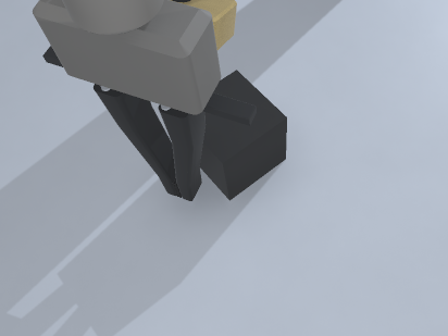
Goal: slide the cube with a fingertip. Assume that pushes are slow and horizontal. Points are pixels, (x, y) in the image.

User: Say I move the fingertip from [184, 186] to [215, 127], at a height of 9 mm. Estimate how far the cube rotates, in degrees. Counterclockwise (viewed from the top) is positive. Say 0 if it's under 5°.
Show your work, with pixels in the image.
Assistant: In the image, it goes mostly up.
The center of mass is at [233, 136]. Projected to the push's height, it's at [235, 149].
The push's line passes left of the center of mass.
Pushing up, left of the center of mass, turns it clockwise.
Answer: -30
